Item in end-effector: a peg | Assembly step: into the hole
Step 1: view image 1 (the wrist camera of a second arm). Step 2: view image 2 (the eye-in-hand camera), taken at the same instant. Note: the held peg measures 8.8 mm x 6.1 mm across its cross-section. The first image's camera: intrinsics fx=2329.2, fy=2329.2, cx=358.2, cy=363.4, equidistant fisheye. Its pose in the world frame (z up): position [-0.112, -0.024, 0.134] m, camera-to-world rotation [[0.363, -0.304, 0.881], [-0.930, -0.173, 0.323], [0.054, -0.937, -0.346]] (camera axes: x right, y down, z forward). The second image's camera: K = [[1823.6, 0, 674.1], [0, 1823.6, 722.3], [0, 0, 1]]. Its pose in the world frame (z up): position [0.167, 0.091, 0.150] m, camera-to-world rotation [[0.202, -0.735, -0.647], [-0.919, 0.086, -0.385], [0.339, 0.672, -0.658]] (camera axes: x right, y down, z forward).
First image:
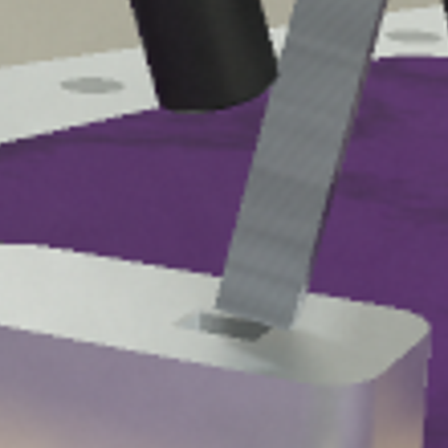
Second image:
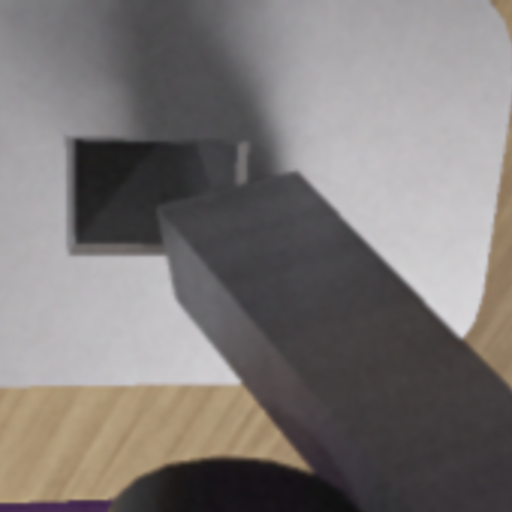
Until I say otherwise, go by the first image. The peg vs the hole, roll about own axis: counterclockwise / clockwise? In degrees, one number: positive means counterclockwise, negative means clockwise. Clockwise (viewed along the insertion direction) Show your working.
Across its tip, its midline runs from [220, 301] to [295, 324]
Matched to the hole, that would run from [222, 299] to [293, 326]
So it's rolled about 11° counterclockwise
Answer: +11
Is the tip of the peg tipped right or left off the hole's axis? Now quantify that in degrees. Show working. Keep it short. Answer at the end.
Tip at [257, 312]
30 mm back along its center line: [326, 57]
If it were straight, that would be at [269, 48]
The difference has a component of 57.6 px right
At about 9.35 px/mm, that's 57.6 / 9.35 = 6.2 mm
Its tail end leans asin(6.2 / 30) = 12° that way, so its tip points left
Answer: 12° left
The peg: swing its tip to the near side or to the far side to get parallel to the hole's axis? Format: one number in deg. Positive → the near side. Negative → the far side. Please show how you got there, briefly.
If it were straight, the peg would be seen about 71° from end-on
It's seen about 71° from end-on
Its tail end leans 71 - 71 = 0°
Answer: 0
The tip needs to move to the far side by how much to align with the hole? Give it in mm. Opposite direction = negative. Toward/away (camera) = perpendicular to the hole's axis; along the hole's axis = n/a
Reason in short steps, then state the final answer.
The first image: tip at [257, 312], hole at [225, 323]
The second image: tip at [235, 234], hole at [157, 198]
Let g be the gap along the axis, d the offset away from the first image's camera, and s the offset to the right in the first image
s ≈ 3.5 mm
In the first image it looks 1.3 mm out along the axis: 0.94 g + 0.33 d = 1.3
In the second image it looks 3.1 mm out along the axis: 0.48 g - 0.87 d - 0.1 s = 3.1
Solving: g = 2.3 mm, d = -2.7 mm
Answer: +2.7
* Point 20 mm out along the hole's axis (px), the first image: [232, 151]
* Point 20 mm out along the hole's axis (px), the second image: [215, 382]
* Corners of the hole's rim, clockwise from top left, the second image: [74, 142], [239, 148], [234, 250], [75, 247]
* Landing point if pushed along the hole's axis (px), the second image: [228, 215]
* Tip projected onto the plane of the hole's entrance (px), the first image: [256, 332]
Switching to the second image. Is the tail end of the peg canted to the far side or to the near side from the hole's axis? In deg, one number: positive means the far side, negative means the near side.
0
